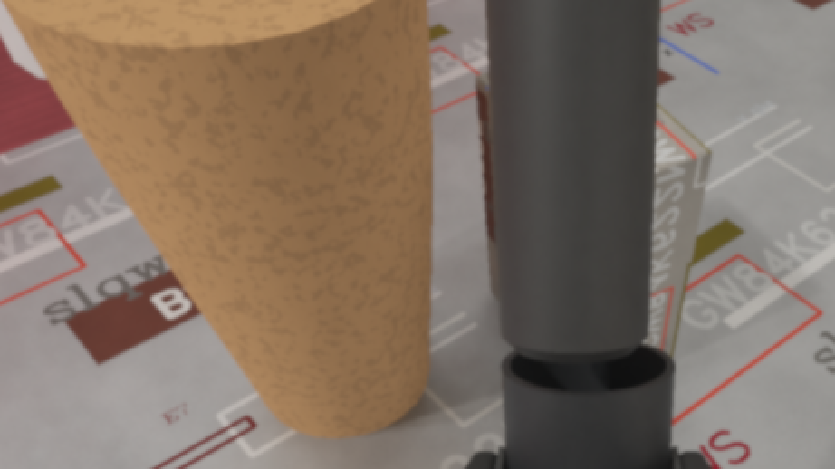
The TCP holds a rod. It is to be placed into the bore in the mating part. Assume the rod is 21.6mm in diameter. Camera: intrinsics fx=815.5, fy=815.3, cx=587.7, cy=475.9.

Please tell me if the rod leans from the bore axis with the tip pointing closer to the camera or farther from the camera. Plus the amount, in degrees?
Closer, 2 degrees
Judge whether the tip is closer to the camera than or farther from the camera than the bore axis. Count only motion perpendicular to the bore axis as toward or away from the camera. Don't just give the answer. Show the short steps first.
Tip at (574, 344), bore at (588, 363)
Gap along the axis ≈ 5.6 mm
Pushed straight in, it lands at (575, 381)
Its miss has a component of 18.0 px closer to the camera
Scale that way ≈ 2.28 px/mm
Offset = 18.0 / 2.28 = 7.9 mm
Final answer: Closer
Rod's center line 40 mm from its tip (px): (573, 33)
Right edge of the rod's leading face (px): (635, 344)
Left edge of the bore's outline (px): (509, 363)
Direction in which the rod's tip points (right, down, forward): [0.00, 0.90, 0.43]
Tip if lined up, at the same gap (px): (588, 328)
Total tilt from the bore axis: 2 degrees
